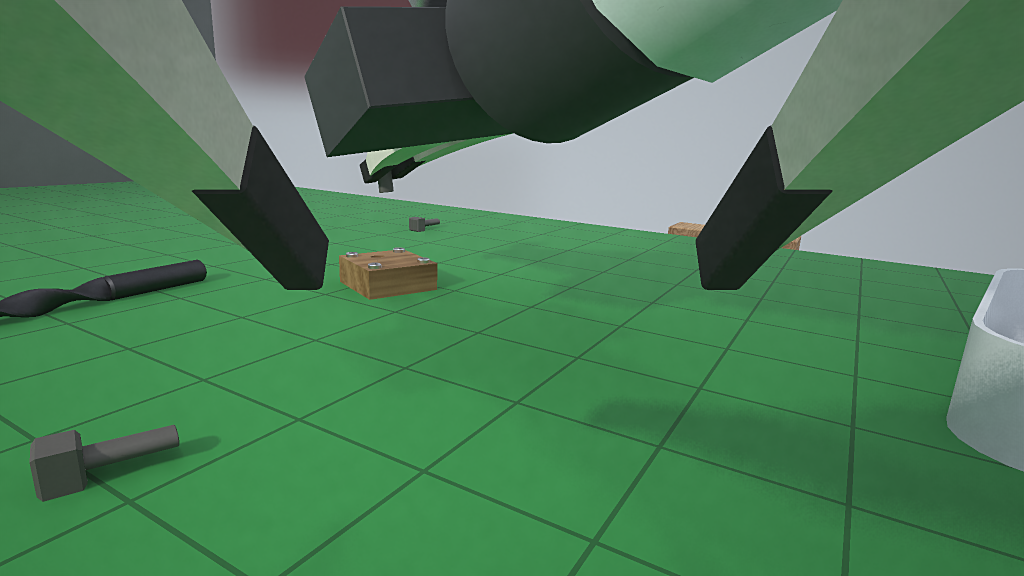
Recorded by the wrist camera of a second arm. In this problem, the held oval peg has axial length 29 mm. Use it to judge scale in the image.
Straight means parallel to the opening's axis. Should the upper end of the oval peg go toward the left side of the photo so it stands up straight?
No

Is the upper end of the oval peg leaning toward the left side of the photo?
Yes

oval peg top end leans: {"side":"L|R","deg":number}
{"side":"L","deg":6.3}

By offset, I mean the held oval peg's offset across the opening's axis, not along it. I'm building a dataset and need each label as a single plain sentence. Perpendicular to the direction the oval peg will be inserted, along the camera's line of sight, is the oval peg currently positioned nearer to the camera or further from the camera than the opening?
It is positioned nearer to the camera.

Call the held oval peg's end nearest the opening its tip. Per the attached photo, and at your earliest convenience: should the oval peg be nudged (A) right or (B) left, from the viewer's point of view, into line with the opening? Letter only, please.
B

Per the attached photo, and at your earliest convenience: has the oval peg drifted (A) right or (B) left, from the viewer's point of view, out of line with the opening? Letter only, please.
A
